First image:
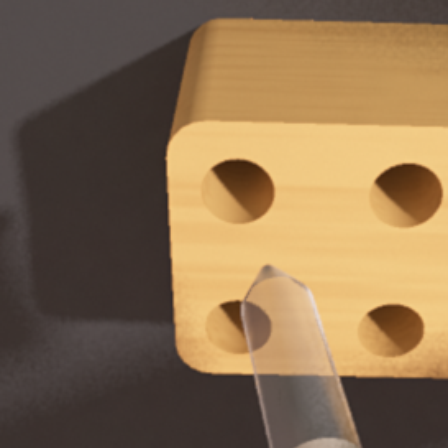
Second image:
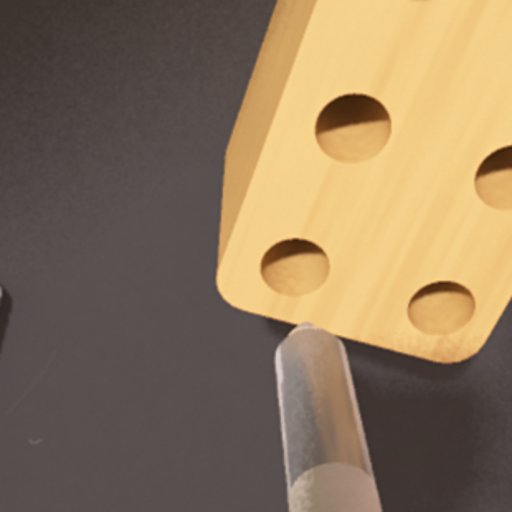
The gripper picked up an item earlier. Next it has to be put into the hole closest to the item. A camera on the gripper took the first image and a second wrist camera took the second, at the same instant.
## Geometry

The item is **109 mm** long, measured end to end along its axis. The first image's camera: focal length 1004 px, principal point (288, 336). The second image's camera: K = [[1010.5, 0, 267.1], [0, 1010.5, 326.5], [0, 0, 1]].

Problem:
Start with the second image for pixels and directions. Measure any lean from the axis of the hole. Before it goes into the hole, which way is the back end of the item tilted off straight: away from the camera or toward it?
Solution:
The back end is tilted 9° toward the camera.
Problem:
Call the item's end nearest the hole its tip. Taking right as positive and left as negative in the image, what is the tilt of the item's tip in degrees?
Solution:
-3°
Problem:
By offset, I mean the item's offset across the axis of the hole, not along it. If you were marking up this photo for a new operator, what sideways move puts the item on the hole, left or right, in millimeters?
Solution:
Left, 1.7 mm
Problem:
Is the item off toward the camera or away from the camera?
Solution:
toward the camera
